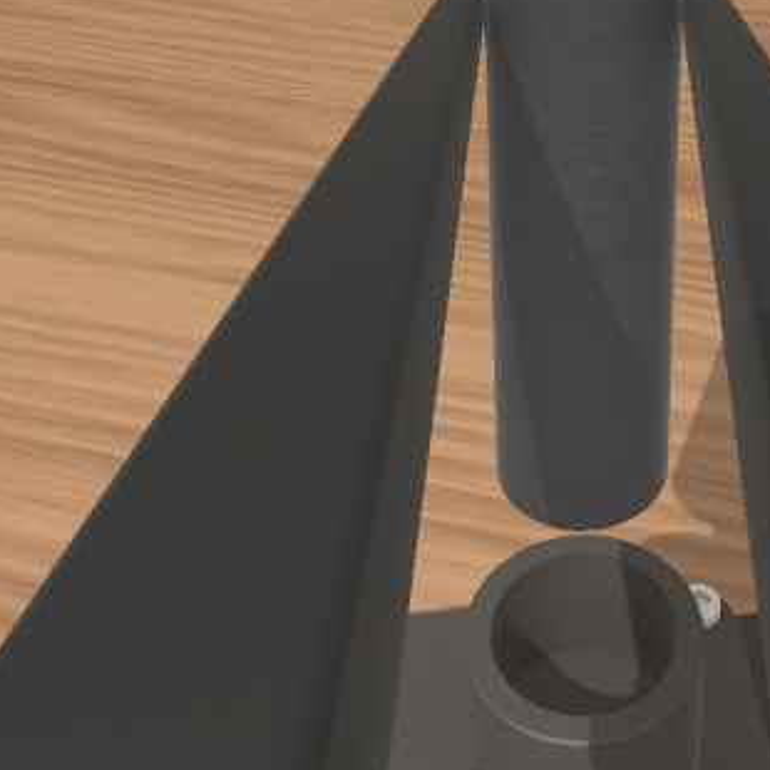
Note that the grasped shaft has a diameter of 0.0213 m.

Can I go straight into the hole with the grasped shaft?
Yes. It's lined up and straight, so push it straight in.
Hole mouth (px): (583, 629)
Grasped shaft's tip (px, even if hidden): (582, 474)
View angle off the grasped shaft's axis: 46°
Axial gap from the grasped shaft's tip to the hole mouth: 26.4 mm
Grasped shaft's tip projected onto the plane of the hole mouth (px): (582, 631)
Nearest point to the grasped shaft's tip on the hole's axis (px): (583, 473)
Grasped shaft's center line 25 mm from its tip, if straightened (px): (582, 310)
